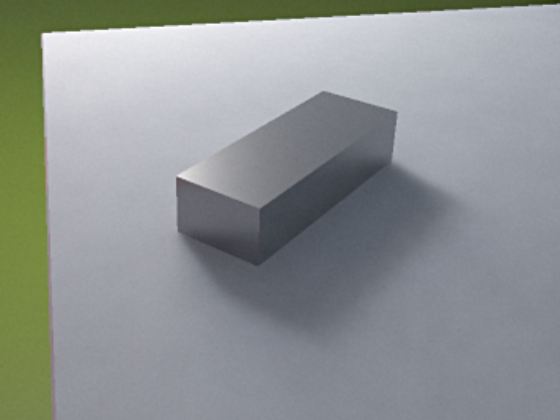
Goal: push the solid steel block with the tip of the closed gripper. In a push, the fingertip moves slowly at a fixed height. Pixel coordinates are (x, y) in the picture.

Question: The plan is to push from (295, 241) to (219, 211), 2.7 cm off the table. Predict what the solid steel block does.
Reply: It slides, and turns clockwise by about 20° (seen from above).
